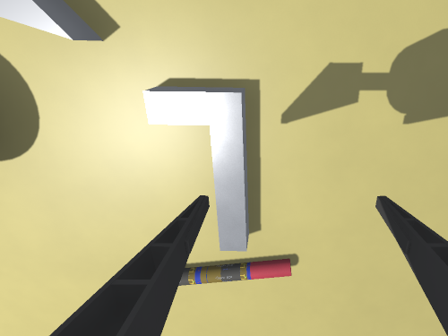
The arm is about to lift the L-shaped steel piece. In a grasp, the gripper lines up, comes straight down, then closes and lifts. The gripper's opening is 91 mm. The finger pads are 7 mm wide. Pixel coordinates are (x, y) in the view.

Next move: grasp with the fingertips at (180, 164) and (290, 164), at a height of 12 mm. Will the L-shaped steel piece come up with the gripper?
Yes.
